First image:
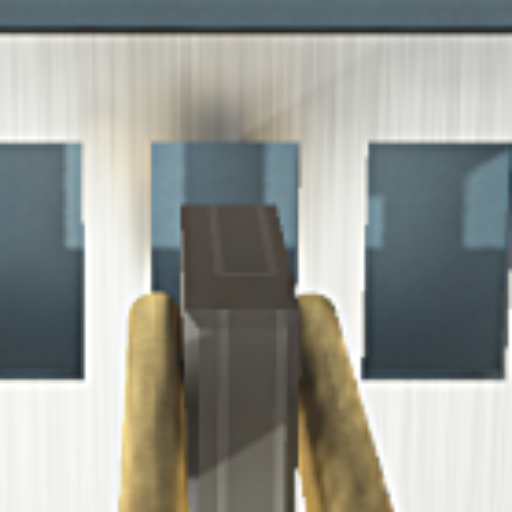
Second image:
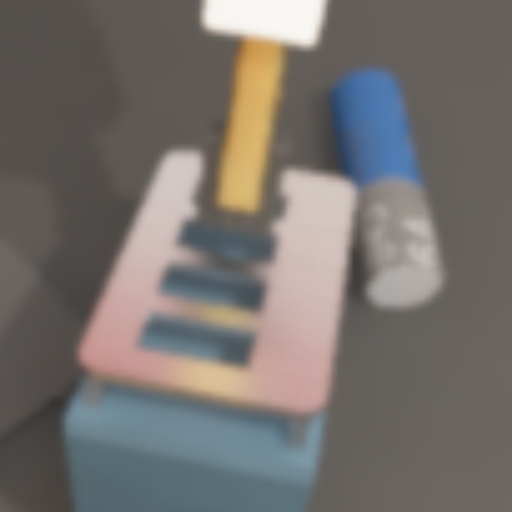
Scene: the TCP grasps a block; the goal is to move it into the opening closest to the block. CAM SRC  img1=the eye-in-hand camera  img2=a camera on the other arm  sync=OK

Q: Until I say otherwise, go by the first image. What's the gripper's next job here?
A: It's lined up and straight, so guide it straight in.
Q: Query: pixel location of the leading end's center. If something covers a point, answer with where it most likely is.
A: x=226, y=296
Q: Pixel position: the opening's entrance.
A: x=224, y=263
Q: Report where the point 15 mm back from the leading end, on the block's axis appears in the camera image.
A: x=236, y=384
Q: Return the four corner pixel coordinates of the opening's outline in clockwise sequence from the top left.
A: x=150, y=142, x=300, y=142, x=295, y=381, x=150, y=381
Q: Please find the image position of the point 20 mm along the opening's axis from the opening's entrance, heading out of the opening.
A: x=237, y=372
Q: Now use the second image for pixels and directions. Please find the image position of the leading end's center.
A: x=234, y=223
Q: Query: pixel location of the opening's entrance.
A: x=227, y=240
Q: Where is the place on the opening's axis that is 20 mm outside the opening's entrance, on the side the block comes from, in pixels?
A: x=239, y=159
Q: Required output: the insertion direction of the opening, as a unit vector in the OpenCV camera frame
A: [-0.09, 0.82, 0.56]
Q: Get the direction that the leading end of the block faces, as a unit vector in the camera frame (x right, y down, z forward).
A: [-0.10, 0.82, 0.56]
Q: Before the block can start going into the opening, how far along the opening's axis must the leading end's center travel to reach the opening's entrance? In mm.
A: 5 mm
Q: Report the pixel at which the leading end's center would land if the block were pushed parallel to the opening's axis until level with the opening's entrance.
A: x=232, y=241
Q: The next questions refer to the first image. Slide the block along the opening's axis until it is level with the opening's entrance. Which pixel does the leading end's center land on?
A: x=224, y=274
